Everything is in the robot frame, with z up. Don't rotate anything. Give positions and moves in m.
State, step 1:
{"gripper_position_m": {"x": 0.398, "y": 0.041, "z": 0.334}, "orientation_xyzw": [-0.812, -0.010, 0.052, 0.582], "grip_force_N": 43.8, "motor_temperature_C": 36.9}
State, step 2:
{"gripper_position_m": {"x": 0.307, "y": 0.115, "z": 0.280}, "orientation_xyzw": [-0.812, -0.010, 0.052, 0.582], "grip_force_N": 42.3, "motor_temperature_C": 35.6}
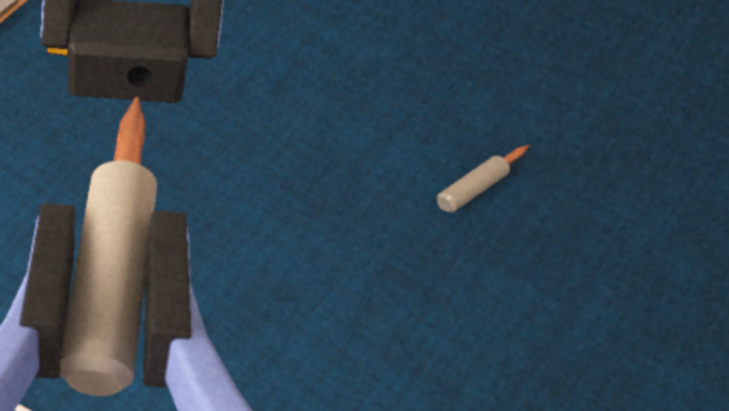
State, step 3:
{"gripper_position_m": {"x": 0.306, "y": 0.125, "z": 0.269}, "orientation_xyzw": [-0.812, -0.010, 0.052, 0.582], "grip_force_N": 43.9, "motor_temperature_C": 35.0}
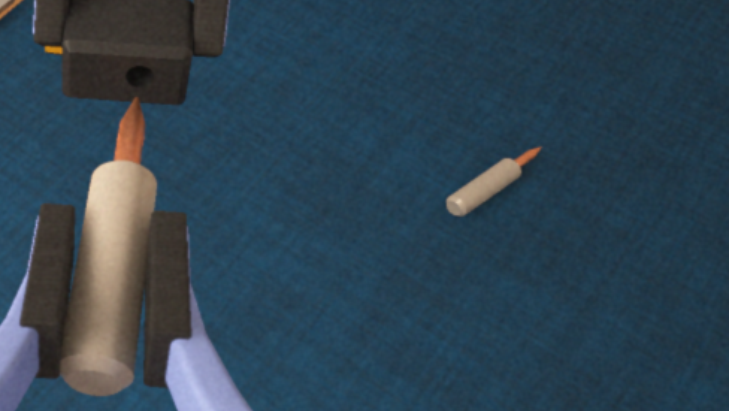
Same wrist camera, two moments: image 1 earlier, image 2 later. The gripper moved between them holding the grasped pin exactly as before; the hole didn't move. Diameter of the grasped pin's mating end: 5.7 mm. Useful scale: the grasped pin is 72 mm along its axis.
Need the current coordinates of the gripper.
{"x": 0.306, "y": 0.125, "z": 0.269}
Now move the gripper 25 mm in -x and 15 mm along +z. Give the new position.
{"x": 0.281, "y": 0.125, "z": 0.284}
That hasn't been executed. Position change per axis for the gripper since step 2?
{"x": -0.001, "y": 0.010, "z": -0.011}
